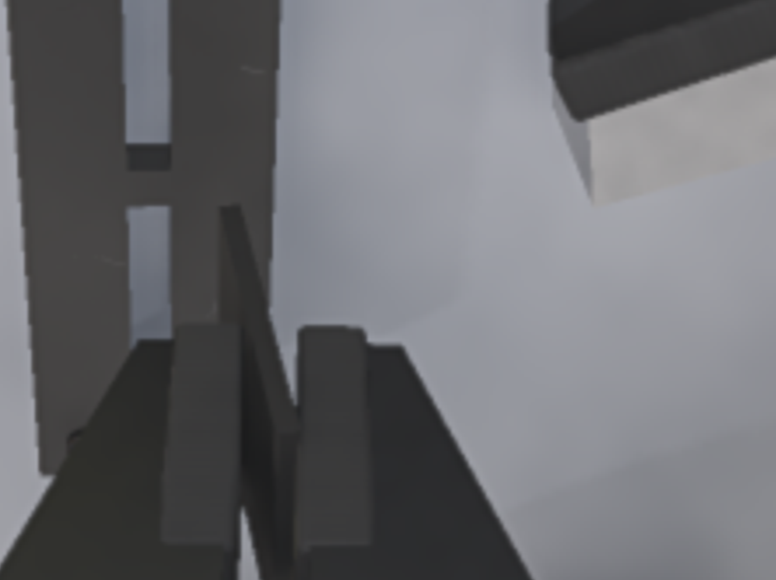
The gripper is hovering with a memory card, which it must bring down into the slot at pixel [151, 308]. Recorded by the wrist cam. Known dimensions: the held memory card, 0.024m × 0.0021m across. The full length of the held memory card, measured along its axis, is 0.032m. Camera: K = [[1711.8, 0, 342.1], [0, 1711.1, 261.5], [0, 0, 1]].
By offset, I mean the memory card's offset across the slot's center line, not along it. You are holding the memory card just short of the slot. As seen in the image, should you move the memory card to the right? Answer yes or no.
No

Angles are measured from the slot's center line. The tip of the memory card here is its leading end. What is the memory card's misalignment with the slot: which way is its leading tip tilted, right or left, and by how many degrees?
Left, 5 degrees

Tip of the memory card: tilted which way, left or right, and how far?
5° to the left

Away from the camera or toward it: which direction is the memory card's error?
Toward the camera.

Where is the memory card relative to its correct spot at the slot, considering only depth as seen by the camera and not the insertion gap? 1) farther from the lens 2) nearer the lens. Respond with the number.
2
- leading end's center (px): (229, 303)
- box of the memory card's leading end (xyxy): [218, 203, 239, 395]
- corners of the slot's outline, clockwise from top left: (128, 207), (171, 206), (172, 400), (133, 402)
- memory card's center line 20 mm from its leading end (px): (262, 439)
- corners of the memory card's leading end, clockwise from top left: (218, 205), (239, 203), (239, 393), (218, 395)
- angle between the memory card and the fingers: 10°
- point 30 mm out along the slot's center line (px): (159, 511)

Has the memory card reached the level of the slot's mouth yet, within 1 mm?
no
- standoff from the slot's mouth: 9.5 mm
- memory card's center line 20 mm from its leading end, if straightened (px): (242, 441)
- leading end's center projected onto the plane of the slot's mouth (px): (223, 246)
